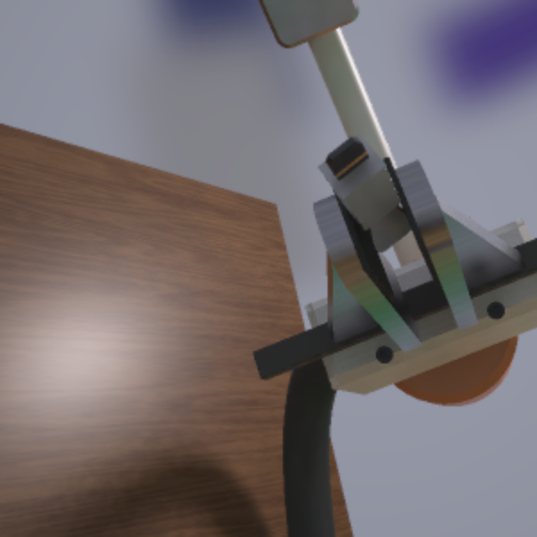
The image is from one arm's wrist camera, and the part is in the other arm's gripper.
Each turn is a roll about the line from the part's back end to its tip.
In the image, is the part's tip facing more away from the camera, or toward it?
toward
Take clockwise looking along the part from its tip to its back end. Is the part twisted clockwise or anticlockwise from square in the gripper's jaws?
anticlockwise
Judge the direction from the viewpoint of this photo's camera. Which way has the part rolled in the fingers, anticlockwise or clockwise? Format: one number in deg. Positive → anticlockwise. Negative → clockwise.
17
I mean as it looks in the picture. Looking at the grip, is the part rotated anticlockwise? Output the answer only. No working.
yes
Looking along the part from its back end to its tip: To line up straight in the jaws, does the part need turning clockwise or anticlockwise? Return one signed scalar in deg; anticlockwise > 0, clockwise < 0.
17
